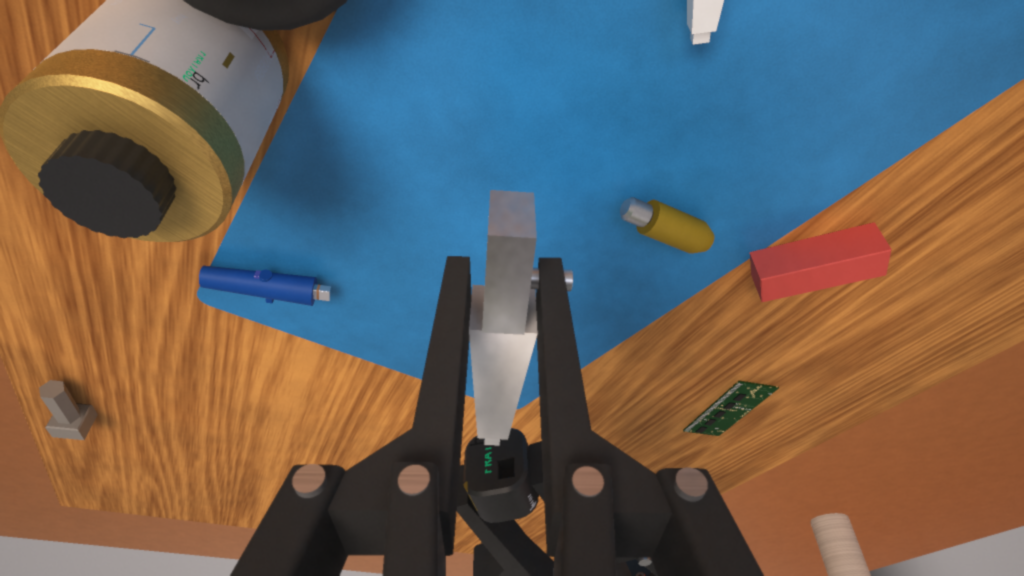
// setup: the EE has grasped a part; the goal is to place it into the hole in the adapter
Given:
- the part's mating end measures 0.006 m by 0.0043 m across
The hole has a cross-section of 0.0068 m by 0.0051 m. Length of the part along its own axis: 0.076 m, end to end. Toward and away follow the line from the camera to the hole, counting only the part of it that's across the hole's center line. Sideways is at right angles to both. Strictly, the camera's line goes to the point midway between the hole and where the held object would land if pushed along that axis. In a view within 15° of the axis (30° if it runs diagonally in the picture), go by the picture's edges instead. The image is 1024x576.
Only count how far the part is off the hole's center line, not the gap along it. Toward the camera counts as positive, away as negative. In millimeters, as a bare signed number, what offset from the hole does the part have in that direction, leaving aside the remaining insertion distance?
3.6

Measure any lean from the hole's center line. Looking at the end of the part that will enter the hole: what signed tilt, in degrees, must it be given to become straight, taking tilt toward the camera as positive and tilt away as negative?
10°

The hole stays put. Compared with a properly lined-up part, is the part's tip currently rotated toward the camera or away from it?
The tip is rotated 10° away from the camera.

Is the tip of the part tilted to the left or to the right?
The tip is tilted to the left.

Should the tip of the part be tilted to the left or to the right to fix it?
The tip should be tilted to the right.
